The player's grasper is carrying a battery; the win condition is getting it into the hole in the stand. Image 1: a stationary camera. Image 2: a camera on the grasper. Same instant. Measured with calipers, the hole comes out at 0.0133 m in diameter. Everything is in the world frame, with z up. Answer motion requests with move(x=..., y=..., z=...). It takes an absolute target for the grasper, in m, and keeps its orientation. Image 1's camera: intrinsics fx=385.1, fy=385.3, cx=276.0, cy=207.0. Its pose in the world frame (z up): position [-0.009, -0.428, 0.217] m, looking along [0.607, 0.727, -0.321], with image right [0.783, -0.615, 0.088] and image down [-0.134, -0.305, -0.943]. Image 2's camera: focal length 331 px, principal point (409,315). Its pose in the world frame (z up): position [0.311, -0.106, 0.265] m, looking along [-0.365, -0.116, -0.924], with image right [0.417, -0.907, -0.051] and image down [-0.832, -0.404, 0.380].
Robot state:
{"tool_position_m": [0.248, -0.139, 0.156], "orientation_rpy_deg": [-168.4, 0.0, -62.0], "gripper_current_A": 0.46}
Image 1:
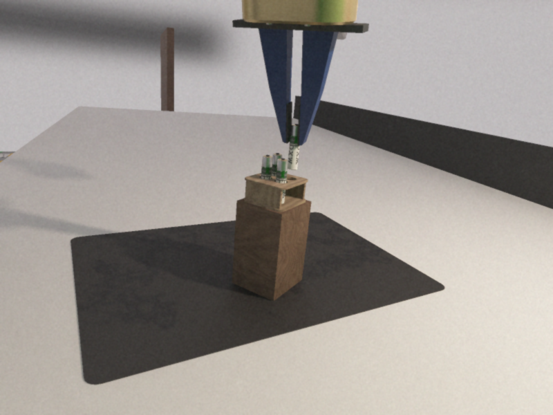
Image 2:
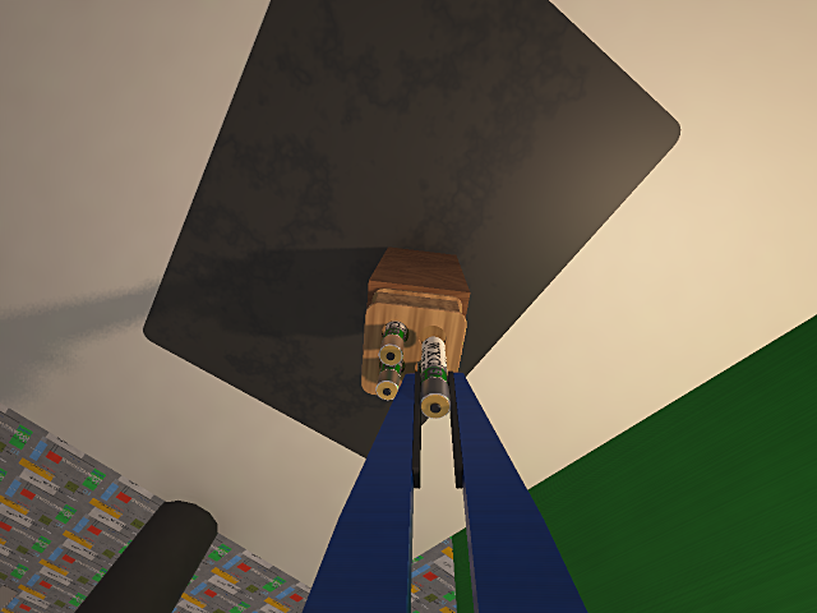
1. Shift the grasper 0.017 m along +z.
move(x=0.248, y=-0.139, z=0.173)

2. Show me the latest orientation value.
[-168.4, 0.0, -62.0]
